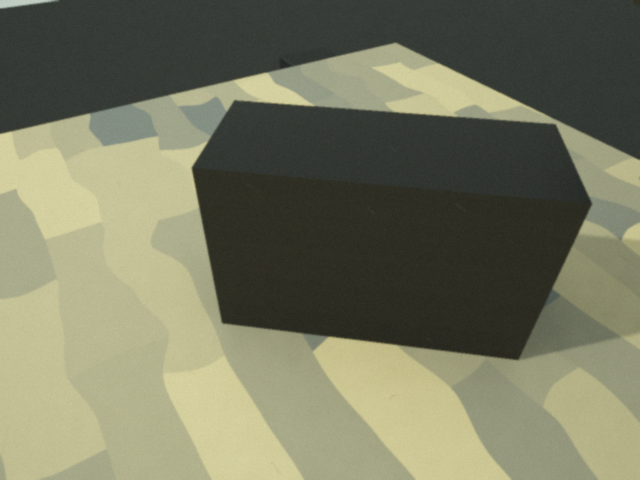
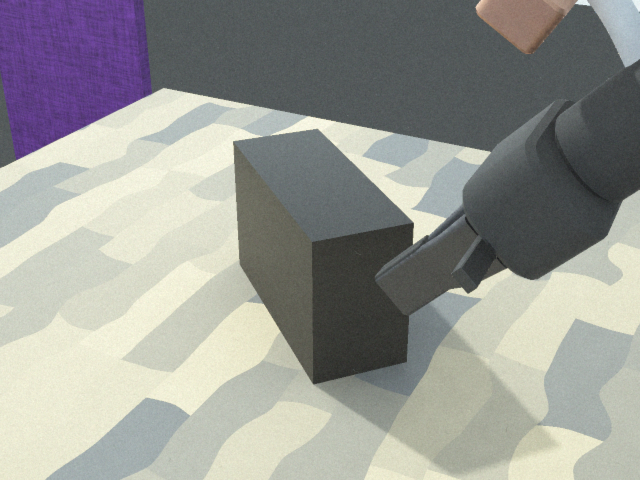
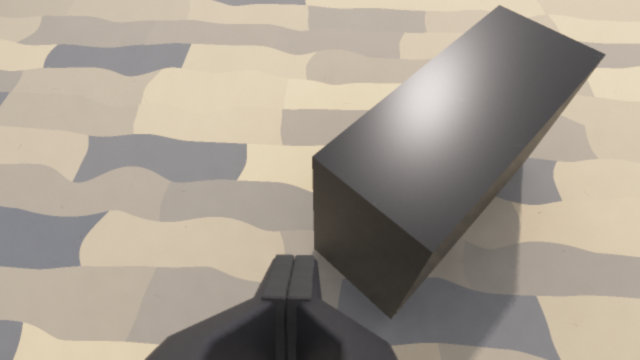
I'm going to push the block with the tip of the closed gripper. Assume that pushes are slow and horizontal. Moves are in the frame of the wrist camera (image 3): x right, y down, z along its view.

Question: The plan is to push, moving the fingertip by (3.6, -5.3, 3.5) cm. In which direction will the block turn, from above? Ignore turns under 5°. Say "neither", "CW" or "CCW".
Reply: CW

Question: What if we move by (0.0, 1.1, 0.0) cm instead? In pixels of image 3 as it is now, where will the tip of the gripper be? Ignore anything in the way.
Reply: (294, 317)

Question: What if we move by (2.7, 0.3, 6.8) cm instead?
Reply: (352, 260)

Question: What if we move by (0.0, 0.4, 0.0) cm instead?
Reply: (294, 299)

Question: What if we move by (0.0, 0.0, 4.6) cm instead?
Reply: (300, 262)
